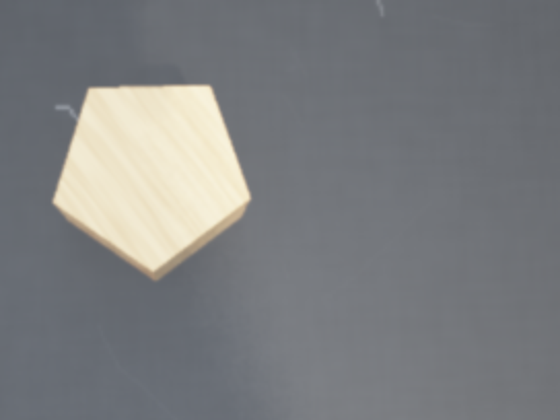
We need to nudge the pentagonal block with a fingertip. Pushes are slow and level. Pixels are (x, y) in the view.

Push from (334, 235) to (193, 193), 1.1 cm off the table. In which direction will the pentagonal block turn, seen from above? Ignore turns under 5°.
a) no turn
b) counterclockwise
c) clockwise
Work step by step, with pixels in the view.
In the view, it goes mostly left.
The center of mass is at (152, 180).
The push's line passes through the center of mass.
Pushing left, through the center of mass, slides it with almost no turn.
Answer: a
